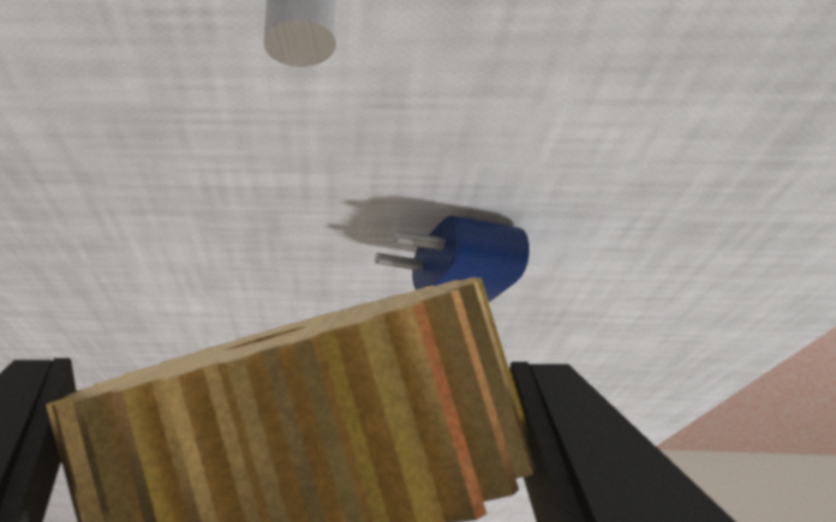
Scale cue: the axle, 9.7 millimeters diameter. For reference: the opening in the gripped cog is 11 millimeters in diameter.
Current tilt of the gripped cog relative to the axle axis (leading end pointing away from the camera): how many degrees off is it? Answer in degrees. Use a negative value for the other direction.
-22

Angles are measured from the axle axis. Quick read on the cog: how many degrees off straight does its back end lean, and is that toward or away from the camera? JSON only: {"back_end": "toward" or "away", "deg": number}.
{"back_end": "away", "deg": 22}

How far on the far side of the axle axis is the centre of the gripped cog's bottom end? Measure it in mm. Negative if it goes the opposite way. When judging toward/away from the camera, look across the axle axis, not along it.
14

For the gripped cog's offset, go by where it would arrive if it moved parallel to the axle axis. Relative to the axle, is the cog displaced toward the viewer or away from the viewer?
Away from the viewer

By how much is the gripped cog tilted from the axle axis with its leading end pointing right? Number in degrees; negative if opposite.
-19

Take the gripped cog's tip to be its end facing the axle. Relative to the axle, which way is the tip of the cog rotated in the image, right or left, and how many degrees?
Left, 19 degrees
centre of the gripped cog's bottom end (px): (265, 338)
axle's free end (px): (299, 44)
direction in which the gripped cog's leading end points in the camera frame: [-0.28, -0.96, 0.08]
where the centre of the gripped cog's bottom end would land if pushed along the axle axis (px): (278, 102)
